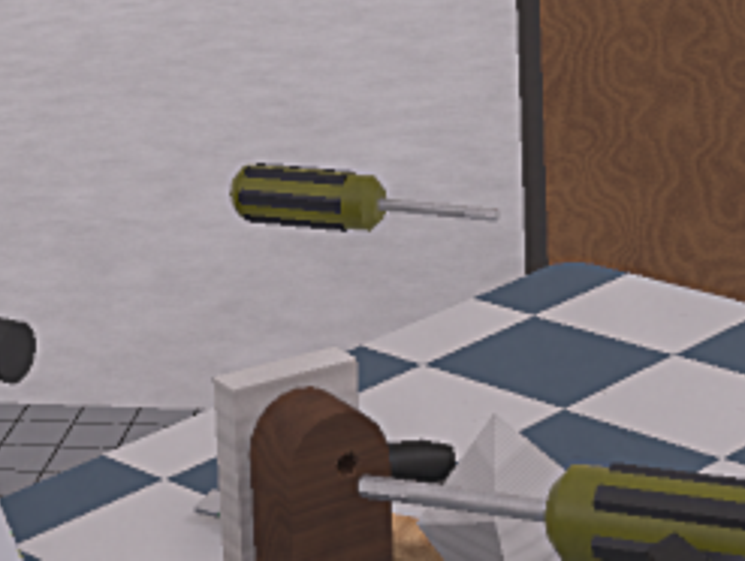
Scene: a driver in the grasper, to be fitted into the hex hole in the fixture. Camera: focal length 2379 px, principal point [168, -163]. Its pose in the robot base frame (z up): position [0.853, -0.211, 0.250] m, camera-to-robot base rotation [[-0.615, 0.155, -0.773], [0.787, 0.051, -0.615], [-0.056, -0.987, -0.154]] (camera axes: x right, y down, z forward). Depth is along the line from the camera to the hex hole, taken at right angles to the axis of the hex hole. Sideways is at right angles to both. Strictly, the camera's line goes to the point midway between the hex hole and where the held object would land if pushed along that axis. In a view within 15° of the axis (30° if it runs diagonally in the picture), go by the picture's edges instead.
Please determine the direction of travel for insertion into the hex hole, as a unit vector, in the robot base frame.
[-0.42, -0.91, 0.00]

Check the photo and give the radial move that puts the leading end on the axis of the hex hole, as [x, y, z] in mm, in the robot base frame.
[0.0, 0.0, 2.4]

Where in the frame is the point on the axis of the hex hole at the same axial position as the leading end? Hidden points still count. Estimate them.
[361, 474]

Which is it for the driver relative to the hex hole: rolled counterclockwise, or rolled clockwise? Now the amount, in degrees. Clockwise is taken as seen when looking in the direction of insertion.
Hard to tell from this view: probably between 28° clockwise and 12° counterclockwise. A closer look or another angle would help.

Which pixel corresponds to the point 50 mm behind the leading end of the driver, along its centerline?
[618, 520]

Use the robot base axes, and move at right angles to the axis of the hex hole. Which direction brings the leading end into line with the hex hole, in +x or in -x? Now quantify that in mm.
0.0 mm

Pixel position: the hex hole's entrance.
[347, 464]

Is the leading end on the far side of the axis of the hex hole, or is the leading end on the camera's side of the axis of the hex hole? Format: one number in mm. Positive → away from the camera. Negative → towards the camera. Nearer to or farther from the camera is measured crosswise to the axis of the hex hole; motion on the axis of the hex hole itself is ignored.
1.6

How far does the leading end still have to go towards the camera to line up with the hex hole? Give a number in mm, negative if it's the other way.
1.6

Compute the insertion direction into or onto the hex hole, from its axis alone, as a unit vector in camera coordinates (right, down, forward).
[-0.46, -0.11, 0.88]

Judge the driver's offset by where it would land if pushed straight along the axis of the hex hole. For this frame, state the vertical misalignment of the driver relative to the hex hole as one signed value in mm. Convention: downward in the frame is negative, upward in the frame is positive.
-1.8 mm

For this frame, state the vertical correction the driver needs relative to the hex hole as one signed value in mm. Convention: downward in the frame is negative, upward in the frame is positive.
+1.8 mm

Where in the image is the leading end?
[362, 486]

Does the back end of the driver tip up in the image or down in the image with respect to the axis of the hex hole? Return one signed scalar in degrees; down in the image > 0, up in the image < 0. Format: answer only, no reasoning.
-23

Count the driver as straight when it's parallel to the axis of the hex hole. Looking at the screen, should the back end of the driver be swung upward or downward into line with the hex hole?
downward

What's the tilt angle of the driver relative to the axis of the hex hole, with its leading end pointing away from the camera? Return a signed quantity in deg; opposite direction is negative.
-23

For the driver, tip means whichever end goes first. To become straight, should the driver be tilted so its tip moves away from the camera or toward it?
It should be tilted so its tip moves away from the camera.

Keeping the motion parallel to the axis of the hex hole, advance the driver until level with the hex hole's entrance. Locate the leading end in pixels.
[348, 476]
